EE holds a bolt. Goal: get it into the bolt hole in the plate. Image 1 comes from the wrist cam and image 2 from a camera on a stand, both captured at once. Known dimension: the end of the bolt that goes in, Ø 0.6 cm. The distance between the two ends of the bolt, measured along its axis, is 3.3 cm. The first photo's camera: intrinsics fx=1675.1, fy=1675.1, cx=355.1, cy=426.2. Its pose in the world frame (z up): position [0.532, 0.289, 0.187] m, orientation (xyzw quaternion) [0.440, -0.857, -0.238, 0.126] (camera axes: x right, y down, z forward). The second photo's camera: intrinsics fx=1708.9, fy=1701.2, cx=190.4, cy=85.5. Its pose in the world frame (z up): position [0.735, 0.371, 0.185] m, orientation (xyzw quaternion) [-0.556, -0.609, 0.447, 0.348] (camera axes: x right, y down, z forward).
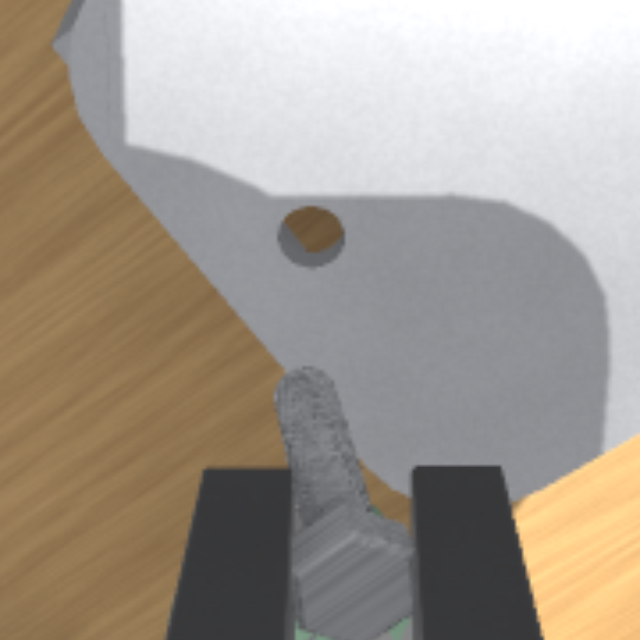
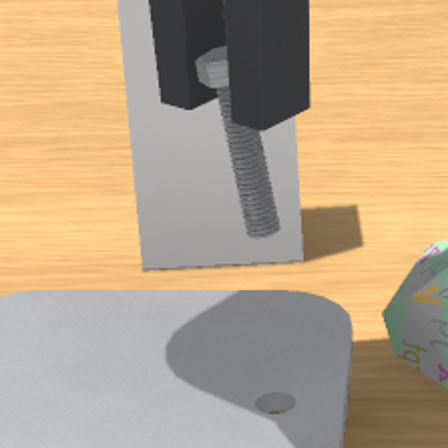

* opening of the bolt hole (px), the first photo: x=311, y=237
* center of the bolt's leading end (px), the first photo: x=305, y=394
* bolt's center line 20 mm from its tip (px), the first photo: x=333, y=505
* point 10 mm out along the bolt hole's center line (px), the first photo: x=309, y=277
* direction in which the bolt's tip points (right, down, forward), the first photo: [-0.14, -0.47, 0.87]
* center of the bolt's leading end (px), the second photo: x=264, y=231
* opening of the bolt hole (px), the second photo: x=275, y=402
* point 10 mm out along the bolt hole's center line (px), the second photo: x=272, y=354
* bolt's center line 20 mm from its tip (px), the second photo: x=241, y=125
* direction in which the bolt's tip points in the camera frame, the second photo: [0.21, 0.93, 0.30]
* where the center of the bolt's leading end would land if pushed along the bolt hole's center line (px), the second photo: x=275, y=403
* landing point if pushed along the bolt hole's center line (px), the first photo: x=311, y=236
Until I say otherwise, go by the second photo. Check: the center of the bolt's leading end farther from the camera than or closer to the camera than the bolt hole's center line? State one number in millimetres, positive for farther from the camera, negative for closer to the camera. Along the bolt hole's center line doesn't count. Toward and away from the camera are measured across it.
-0.1
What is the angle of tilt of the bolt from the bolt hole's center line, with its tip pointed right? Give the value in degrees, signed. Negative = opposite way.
+8
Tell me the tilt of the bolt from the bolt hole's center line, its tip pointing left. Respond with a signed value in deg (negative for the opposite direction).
-8
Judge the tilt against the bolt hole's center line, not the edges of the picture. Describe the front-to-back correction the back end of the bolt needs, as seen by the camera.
Leaning toward the camera
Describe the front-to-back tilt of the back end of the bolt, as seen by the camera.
Leaning away from the camera
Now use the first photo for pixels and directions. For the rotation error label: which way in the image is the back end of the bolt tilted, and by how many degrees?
Right, 8°
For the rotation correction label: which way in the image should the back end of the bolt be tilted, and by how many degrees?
Left, 8°
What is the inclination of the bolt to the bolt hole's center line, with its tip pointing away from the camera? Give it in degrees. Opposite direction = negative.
+3
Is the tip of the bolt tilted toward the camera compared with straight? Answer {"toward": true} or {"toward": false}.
{"toward": false}
